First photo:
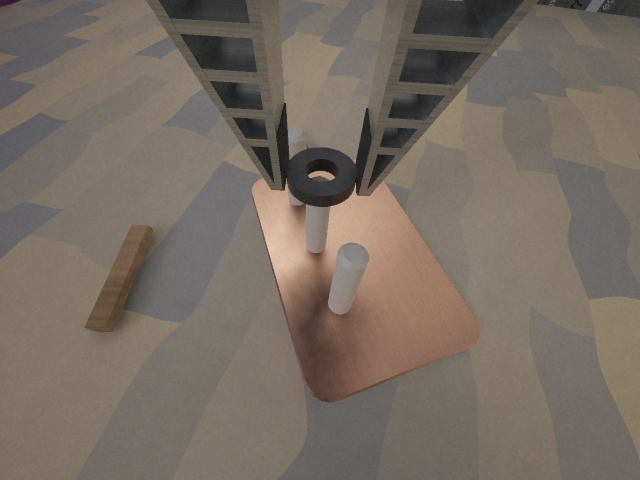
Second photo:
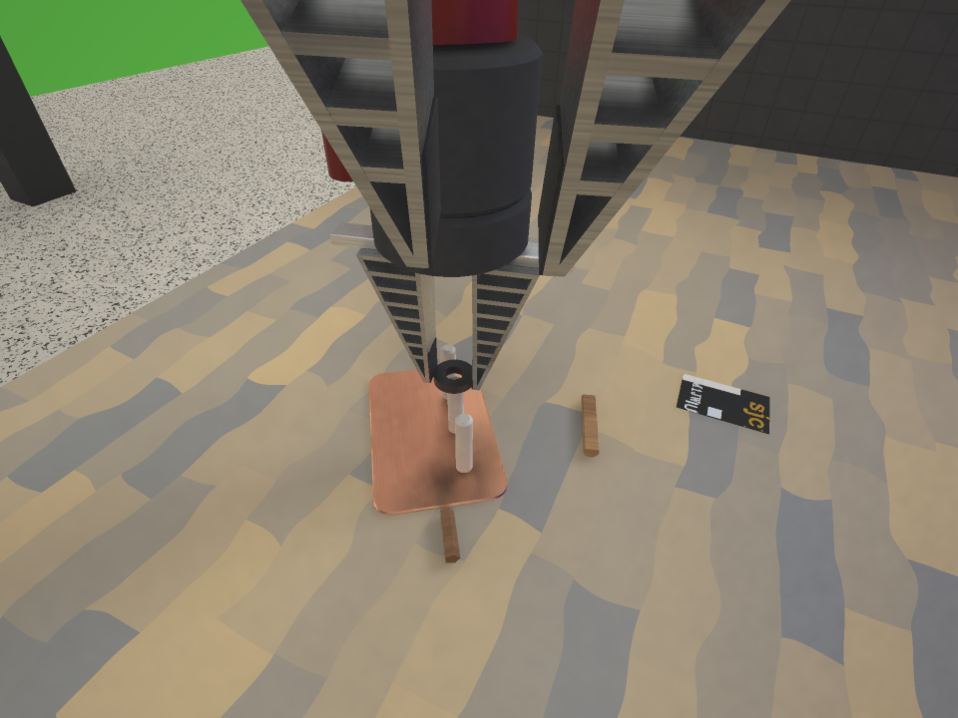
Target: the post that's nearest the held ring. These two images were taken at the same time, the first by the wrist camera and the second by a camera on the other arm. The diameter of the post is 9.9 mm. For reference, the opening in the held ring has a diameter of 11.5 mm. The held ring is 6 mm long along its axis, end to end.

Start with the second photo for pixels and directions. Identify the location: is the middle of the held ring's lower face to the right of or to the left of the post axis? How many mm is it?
0.6 mm left
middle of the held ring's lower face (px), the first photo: (321, 181)
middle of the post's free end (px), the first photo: (319, 182)
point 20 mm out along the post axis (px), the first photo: (322, 133)
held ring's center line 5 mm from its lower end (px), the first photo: (321, 171)
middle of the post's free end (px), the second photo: (455, 380)
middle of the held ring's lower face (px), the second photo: (454, 379)
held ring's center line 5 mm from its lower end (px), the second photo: (454, 373)
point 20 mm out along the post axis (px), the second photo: (454, 354)
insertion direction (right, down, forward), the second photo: [-0.02, 0.77, 0.64]
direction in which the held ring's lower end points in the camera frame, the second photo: [-0.02, 0.77, 0.64]
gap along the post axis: 0.2 mm
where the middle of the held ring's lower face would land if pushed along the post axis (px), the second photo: (454, 380)
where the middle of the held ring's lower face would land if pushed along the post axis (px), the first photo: (321, 182)
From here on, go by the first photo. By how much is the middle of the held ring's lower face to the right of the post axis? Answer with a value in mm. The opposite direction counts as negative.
0.6
